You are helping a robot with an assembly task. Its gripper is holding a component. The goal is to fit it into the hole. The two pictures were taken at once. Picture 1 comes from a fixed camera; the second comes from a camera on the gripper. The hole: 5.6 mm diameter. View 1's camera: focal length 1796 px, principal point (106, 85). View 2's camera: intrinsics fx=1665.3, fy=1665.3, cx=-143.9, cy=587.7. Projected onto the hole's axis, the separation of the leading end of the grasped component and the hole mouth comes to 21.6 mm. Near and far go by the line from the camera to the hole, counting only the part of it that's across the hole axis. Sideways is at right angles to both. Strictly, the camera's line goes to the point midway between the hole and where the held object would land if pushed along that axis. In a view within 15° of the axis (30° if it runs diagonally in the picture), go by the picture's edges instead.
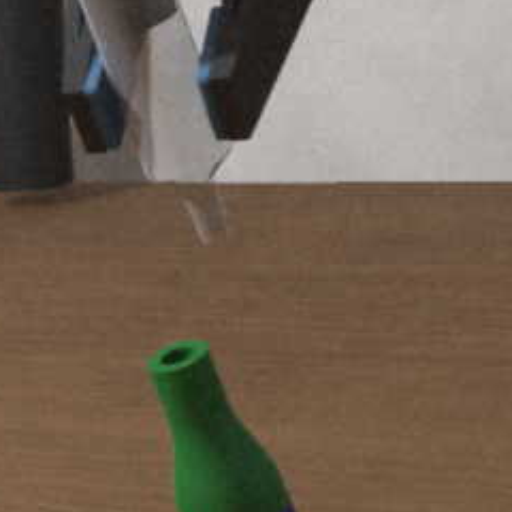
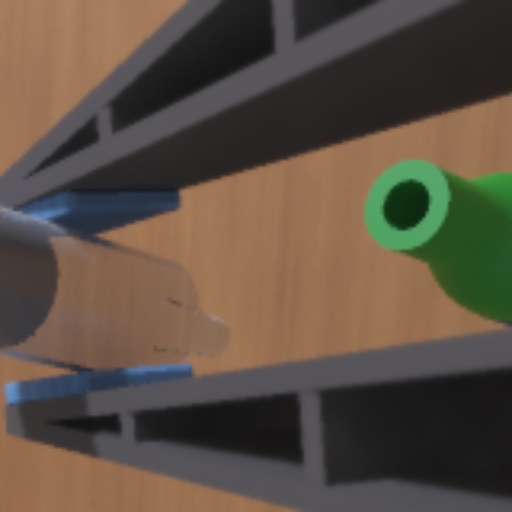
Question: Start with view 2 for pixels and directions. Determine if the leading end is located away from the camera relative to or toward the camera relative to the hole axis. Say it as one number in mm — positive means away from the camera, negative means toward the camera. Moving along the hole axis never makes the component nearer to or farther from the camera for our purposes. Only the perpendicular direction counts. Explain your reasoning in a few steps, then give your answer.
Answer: View 2: leading end at (213, 338), hole at (406, 205)
View 1: leading end at (216, 236), hole at (177, 355)
Let g be the gap along the axis, d the offset away from view 2's camera, and s the offset downward in view 2
s ≈ 19.4 mm
In view 2 it looks 11.8 mm out along the axis: 0.52 g + 0.85 d - 0.08 s = 11.8
In view 1 it looks 13.7 mm out along the axis: 0.92 g - 0.26 d - 0.28 s = 13.7
Solving: g = 21.5 mm, d = 2.5 mm
Answer: +2.5
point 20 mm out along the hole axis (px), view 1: (133, 240)
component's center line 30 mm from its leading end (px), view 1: (145, 44)
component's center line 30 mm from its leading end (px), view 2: (30, 290)
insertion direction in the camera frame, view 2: [0.72, 0.04, 0.70]
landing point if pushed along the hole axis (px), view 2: (320, 365)
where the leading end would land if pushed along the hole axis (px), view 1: (265, 368)
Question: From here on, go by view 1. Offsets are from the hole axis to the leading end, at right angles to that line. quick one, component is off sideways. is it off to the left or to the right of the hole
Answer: to the right
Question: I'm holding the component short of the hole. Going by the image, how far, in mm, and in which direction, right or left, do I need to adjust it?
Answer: 11.7 mm, left
